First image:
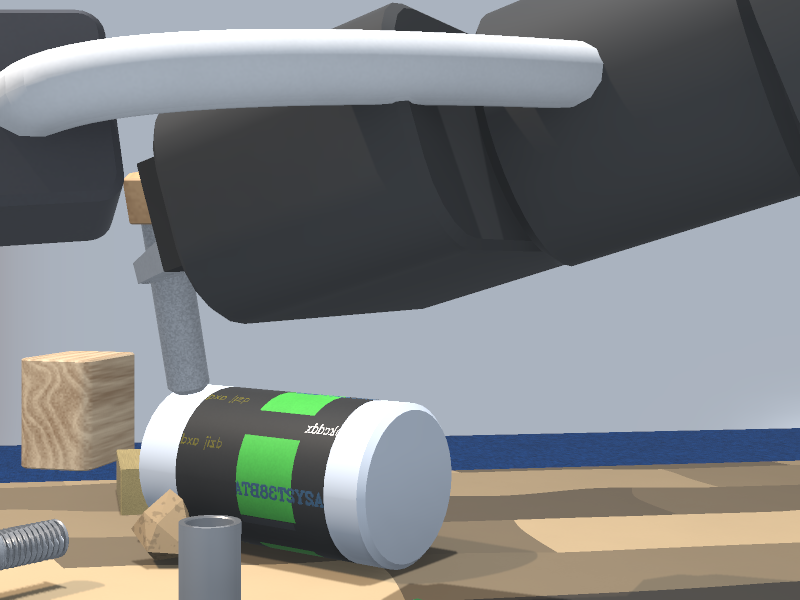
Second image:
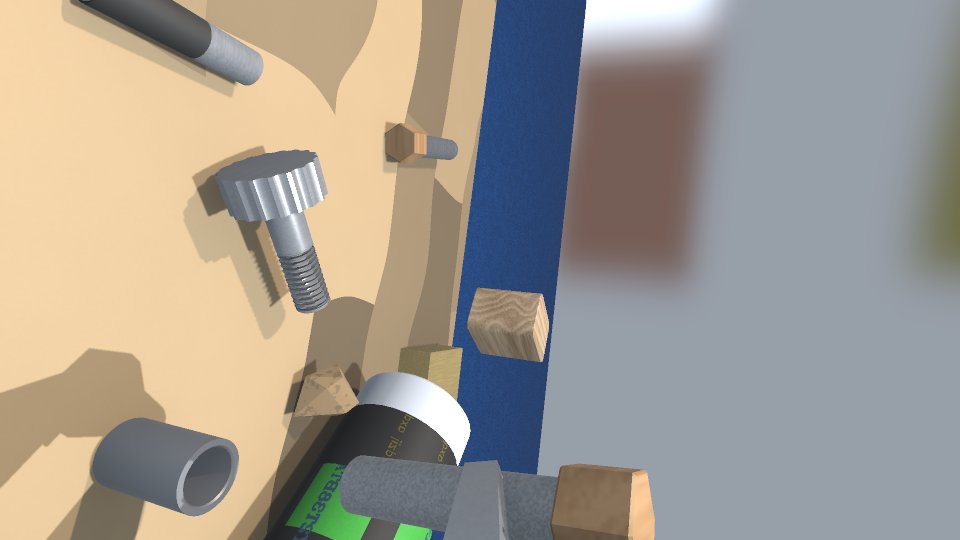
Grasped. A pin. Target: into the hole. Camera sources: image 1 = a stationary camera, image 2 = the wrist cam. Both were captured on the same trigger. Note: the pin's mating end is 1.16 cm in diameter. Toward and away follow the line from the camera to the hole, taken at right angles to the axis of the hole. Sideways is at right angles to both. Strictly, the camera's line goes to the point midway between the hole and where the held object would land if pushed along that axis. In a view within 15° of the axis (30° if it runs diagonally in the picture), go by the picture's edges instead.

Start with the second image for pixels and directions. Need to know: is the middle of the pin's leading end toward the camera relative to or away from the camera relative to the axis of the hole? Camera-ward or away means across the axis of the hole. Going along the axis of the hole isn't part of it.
away

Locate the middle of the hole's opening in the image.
(209, 476)

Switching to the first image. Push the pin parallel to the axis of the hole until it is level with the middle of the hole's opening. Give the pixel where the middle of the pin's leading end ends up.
(189, 519)

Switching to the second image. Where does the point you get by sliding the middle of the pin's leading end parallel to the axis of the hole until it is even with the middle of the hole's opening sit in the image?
(226, 449)

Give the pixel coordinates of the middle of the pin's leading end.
(353, 483)

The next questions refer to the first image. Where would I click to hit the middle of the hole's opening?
(210, 521)

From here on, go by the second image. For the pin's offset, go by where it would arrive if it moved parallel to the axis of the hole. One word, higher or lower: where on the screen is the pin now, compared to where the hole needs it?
higher

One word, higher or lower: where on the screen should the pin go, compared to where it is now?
lower

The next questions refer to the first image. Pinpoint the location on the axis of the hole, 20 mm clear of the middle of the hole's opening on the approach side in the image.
(210, 449)

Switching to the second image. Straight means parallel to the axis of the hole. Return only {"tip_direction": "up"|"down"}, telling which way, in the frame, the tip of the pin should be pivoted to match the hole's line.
{"tip_direction": "up"}

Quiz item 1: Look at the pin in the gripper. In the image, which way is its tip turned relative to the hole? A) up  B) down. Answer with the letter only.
B

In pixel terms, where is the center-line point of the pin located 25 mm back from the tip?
(449, 497)

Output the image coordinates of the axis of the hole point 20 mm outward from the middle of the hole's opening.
(277, 496)

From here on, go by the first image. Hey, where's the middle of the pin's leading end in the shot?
(189, 389)

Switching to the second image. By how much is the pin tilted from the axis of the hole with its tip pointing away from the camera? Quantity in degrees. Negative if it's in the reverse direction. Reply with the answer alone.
14
